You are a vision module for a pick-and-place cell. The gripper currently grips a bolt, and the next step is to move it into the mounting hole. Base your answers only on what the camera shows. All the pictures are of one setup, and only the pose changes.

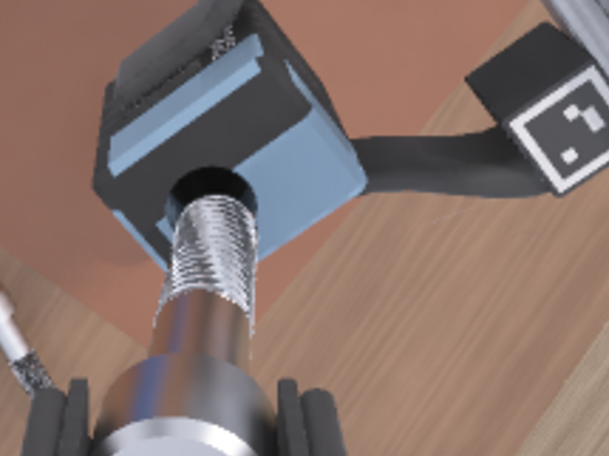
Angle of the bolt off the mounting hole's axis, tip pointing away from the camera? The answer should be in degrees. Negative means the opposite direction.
1
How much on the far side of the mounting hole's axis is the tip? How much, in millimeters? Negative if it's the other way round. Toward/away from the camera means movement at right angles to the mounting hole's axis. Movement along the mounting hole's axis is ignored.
1.8
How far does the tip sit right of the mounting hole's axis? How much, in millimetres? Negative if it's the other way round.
0.5

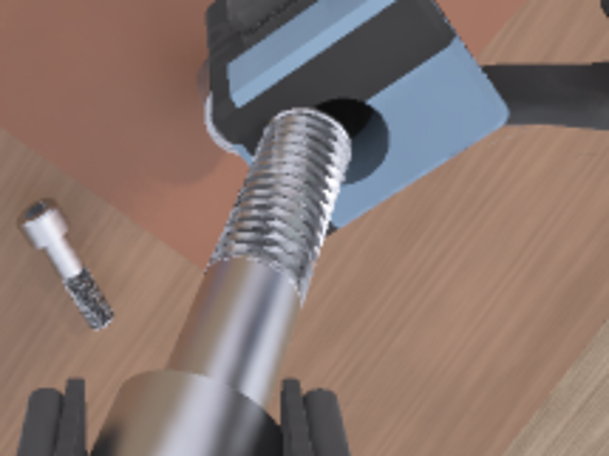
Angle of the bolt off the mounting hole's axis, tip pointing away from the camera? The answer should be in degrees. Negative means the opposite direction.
-9
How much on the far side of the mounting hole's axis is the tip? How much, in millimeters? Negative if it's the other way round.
-2.9
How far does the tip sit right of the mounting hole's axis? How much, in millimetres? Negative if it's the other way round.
-4.0

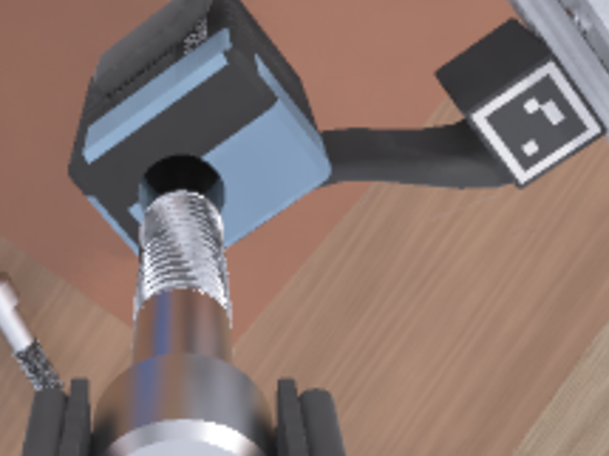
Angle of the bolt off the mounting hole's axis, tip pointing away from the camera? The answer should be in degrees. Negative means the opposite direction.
0
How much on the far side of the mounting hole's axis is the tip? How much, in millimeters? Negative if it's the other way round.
0.0
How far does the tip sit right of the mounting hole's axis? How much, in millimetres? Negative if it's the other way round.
0.0

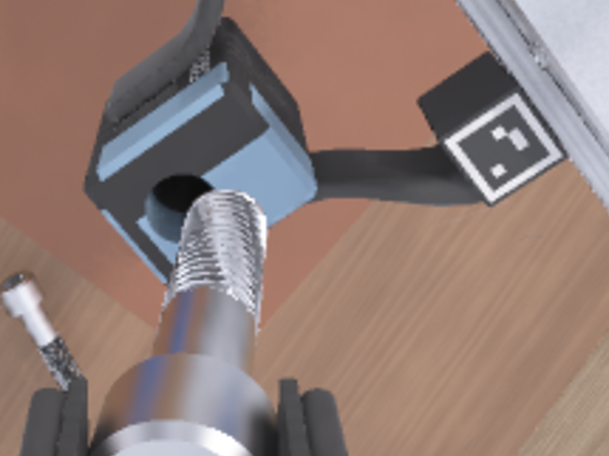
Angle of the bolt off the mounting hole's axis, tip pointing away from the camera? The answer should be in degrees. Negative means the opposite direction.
0
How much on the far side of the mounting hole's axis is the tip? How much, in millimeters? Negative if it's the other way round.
-11.7
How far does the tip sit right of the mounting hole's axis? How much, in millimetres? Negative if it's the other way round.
6.8

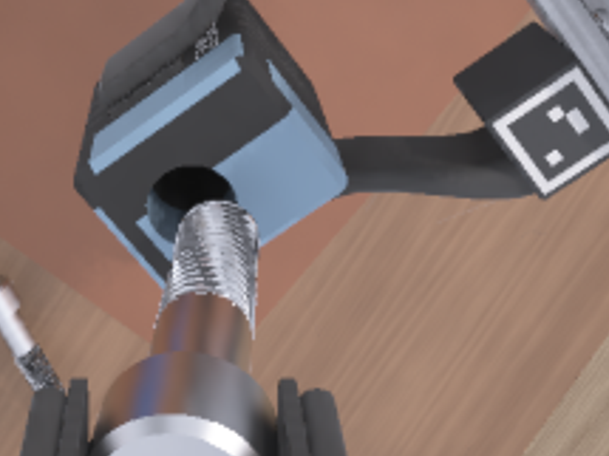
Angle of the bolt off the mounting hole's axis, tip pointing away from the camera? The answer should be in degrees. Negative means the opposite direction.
2
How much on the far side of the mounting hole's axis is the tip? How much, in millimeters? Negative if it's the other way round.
2.7
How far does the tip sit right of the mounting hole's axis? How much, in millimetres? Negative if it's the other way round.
3.7

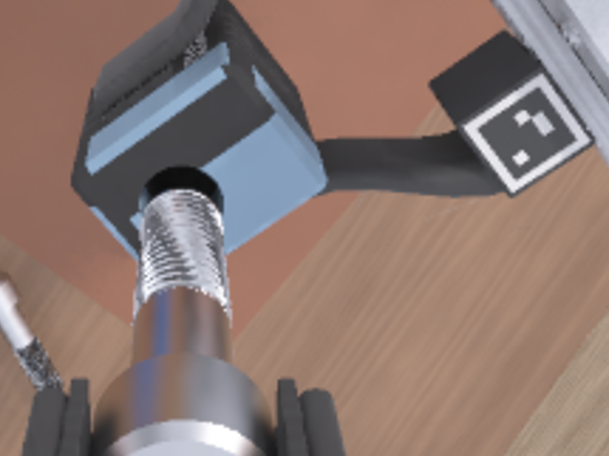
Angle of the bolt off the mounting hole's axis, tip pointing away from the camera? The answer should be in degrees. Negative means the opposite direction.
0
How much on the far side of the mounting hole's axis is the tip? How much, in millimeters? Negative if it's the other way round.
-3.7
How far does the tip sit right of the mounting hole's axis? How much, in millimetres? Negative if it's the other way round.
0.0
